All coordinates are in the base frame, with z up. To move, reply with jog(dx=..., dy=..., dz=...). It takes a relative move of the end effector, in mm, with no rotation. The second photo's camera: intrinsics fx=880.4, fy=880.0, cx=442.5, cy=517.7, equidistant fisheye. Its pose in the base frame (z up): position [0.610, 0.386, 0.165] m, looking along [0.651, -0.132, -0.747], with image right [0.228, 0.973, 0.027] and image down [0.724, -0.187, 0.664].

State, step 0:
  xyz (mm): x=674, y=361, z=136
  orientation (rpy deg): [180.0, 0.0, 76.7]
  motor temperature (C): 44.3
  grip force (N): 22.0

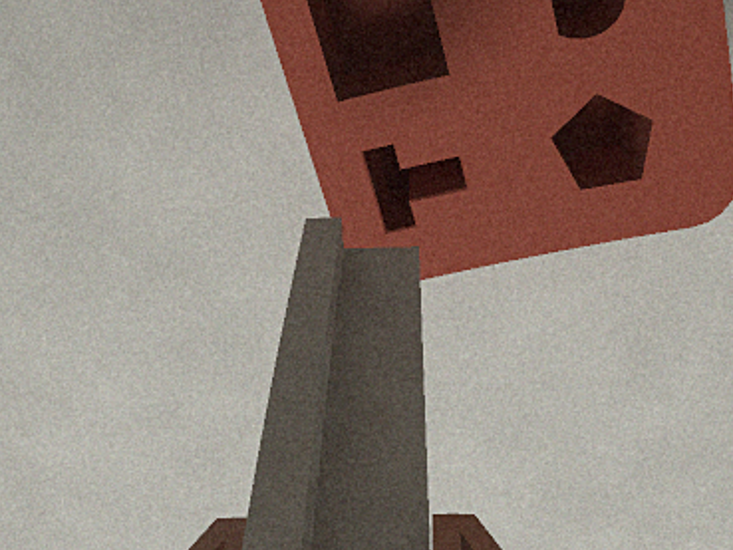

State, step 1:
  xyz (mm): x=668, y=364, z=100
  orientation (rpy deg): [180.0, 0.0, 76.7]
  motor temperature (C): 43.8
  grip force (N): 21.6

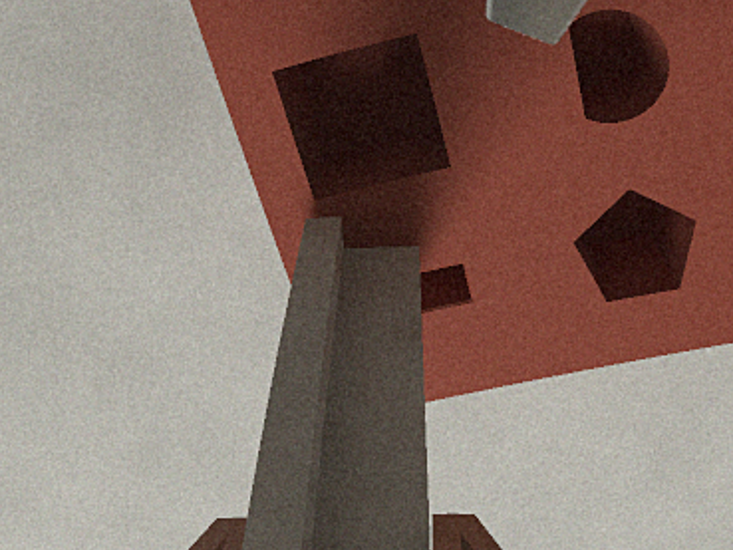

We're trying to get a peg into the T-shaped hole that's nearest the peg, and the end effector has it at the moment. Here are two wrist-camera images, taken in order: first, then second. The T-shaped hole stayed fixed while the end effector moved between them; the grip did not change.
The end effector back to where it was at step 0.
jog(dx=6, dy=-3, dz=36)
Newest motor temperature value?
43.8 C
